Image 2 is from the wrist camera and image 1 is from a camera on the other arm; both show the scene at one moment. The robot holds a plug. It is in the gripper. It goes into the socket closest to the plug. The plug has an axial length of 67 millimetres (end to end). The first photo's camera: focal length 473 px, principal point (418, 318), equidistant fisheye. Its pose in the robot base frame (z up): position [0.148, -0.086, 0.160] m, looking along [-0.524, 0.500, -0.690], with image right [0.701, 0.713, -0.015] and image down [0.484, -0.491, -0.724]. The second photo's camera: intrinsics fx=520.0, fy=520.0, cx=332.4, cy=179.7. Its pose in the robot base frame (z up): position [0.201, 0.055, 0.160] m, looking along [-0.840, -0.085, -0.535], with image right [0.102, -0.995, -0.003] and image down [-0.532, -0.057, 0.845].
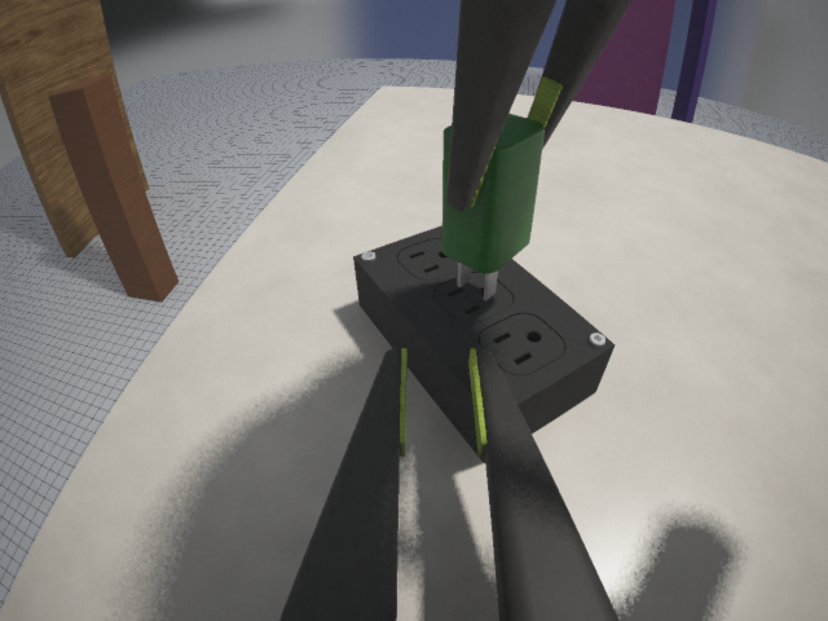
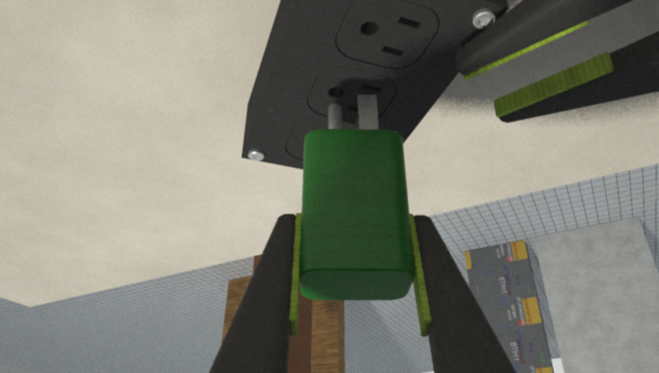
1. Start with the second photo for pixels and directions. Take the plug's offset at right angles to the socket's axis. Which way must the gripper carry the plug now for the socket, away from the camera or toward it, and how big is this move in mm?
Away from the camera, 3.9 mm.
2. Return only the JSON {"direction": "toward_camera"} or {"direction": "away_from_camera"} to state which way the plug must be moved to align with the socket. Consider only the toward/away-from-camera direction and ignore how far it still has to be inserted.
{"direction": "away_from_camera"}
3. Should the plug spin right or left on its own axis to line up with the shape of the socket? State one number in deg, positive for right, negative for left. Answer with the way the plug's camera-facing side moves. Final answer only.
+18
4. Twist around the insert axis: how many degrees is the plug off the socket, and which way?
18°, counterclockwise
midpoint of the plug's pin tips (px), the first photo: (483, 283)
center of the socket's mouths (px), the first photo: (474, 295)
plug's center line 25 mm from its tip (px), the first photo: (488, 232)
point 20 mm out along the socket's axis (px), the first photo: (477, 257)
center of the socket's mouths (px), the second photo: (351, 96)
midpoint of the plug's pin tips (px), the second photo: (351, 107)
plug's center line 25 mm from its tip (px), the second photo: (352, 165)
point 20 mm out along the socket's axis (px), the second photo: (352, 140)
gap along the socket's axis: 8.4 mm
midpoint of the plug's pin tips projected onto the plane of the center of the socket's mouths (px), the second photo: (350, 89)
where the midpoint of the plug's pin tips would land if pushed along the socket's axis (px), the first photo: (482, 299)
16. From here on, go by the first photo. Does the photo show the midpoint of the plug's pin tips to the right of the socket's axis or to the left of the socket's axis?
right
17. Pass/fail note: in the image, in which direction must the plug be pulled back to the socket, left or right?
Left
